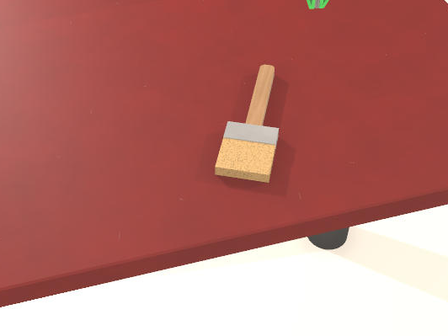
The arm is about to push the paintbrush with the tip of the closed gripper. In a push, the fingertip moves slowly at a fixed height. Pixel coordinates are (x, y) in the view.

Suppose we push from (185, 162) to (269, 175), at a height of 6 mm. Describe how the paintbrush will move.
It slides, and turns counterclockwise by about 35° (seen from above).
